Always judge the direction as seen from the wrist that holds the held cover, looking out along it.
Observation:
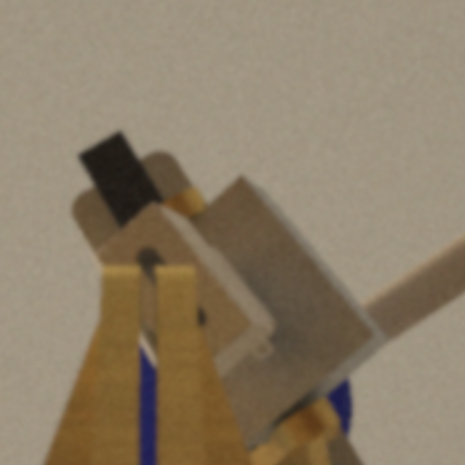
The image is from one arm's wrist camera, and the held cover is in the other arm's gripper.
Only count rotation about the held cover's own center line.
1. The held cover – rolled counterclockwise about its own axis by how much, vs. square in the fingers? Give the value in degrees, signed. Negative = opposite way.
-8
